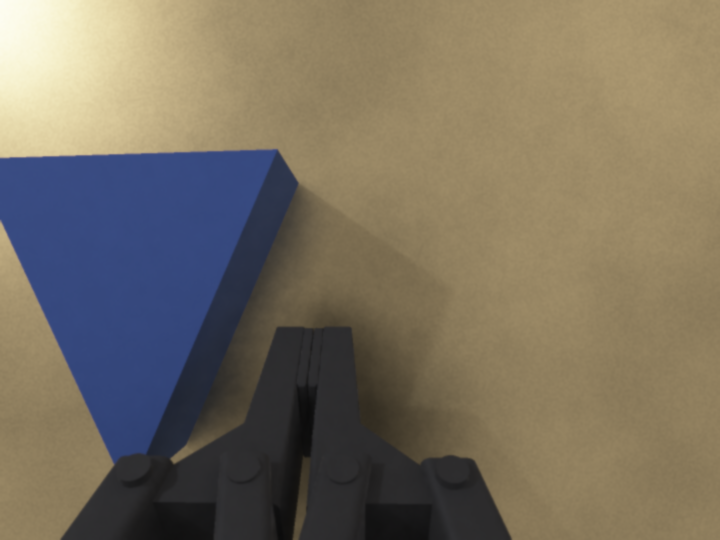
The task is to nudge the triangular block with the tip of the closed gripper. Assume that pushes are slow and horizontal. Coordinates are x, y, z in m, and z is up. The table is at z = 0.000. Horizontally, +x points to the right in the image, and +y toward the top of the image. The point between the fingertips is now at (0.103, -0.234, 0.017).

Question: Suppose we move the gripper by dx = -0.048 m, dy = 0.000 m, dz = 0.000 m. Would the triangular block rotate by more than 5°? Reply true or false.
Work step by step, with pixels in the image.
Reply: The push goes from (316, 364) to (77, 361).
In the image, it goes mostly left.
The center of mass is at (158, 269).
The push's line passes below the center of mass.
Pushing left, below the center of mass, turns it clockwise.
Answer: true

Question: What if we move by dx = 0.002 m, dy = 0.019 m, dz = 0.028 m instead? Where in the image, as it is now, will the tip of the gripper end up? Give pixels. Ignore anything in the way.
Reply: (312, 262)

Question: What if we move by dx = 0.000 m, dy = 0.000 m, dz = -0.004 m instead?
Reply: (318, 363)
